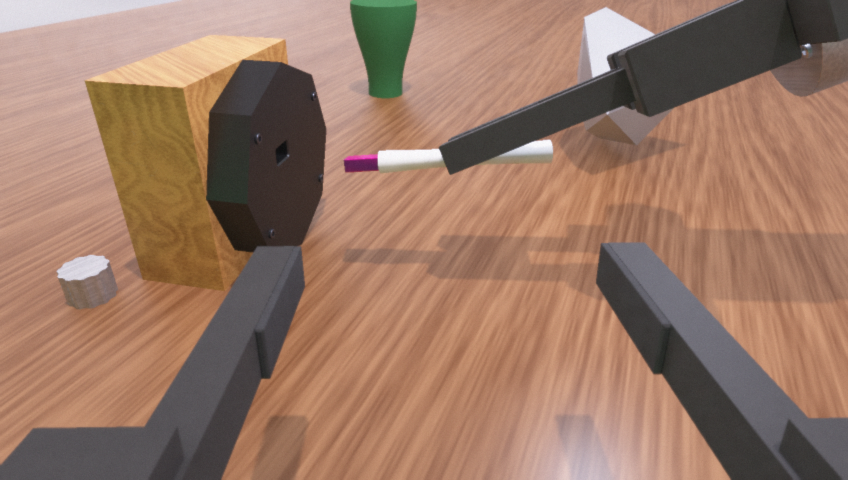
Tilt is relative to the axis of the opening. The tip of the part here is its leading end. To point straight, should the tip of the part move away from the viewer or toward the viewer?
away
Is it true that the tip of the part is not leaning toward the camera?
No
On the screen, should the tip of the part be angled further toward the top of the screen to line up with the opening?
Yes
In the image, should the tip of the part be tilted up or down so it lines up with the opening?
up
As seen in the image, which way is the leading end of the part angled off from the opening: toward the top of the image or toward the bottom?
bottom
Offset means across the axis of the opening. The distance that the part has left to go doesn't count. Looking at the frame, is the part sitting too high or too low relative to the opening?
Too low
